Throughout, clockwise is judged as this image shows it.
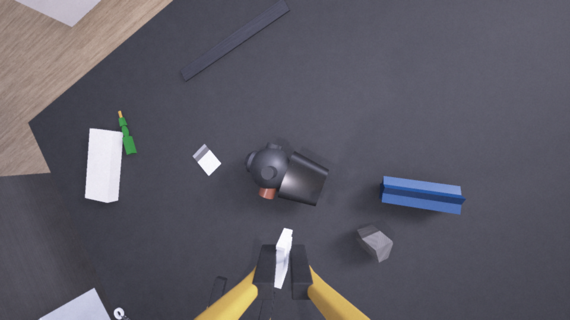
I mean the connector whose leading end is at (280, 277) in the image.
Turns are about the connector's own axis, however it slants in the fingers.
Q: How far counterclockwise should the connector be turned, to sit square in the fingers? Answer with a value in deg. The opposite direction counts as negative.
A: 14.8
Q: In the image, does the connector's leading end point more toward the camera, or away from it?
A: away
